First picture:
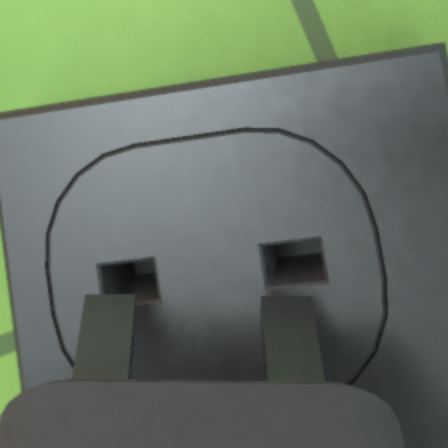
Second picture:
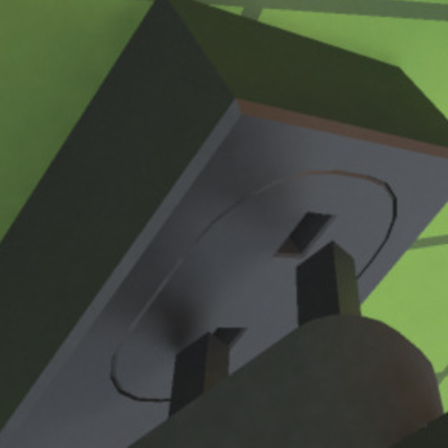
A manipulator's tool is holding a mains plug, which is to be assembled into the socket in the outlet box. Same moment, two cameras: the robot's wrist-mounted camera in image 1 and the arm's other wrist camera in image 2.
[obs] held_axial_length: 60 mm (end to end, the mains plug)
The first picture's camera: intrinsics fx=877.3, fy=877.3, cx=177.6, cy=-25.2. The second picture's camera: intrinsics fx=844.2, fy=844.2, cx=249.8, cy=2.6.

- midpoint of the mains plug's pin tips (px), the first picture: (197, 304)
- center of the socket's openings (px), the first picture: (209, 273)
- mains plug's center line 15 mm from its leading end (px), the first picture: (198, 406)
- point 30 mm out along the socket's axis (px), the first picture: (159, 348)
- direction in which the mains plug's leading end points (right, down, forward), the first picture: [0.02, -0.41, 0.91]
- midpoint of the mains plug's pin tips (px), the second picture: (261, 305)
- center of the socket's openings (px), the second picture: (260, 293)
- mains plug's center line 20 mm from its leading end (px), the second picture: (260, 441)
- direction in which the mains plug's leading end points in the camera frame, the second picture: [0.02, -0.41, 0.91]
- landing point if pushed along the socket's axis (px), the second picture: (250, 285)
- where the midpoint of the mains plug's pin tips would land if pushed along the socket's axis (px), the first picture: (202, 297)
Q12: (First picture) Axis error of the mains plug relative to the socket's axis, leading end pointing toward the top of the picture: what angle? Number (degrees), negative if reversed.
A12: 30
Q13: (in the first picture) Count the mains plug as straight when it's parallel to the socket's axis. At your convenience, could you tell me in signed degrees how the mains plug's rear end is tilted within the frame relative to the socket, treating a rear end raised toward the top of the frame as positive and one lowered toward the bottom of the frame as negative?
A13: -30°
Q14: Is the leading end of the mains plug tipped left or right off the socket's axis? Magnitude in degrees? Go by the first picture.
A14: left, 9°
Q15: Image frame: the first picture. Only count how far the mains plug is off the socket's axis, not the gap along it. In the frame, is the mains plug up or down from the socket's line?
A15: It's down from the line in the frame.
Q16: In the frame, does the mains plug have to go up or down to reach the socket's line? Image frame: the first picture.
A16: It has to go up in the frame.
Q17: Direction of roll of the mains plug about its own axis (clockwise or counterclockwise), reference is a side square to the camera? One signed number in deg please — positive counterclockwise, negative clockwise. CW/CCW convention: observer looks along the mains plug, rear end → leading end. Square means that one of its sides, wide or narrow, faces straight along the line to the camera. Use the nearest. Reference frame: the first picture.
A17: 0
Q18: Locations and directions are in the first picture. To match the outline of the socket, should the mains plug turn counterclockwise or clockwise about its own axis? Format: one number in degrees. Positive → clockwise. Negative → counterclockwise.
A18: -12
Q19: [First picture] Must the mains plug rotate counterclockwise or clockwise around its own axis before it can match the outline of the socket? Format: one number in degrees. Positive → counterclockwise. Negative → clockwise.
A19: 12
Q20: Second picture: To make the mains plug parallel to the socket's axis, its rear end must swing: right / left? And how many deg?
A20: right, 21°
